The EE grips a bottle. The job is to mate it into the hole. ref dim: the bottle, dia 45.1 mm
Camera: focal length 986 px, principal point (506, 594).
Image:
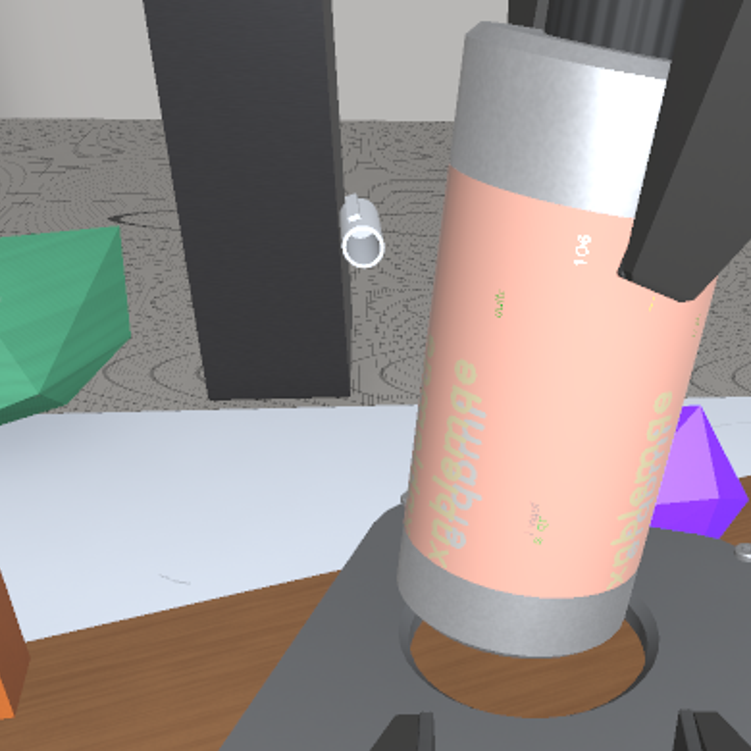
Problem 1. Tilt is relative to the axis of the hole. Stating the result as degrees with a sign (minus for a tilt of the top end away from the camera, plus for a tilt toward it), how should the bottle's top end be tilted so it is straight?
+5°
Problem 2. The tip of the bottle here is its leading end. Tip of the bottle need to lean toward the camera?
No
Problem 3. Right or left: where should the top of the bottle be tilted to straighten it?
left
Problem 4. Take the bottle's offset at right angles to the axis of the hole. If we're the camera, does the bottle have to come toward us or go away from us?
toward us
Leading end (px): (510, 596)
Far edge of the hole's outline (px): (531, 559)
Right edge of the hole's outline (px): (648, 633)
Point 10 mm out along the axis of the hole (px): (531, 586)
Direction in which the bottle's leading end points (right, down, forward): [-0.16, 0.84, 0.52]
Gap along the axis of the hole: 5.4 mm
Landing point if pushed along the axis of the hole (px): (509, 618)
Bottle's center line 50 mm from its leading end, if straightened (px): (519, 356)
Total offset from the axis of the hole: 4.7 mm
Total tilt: 9 degrees
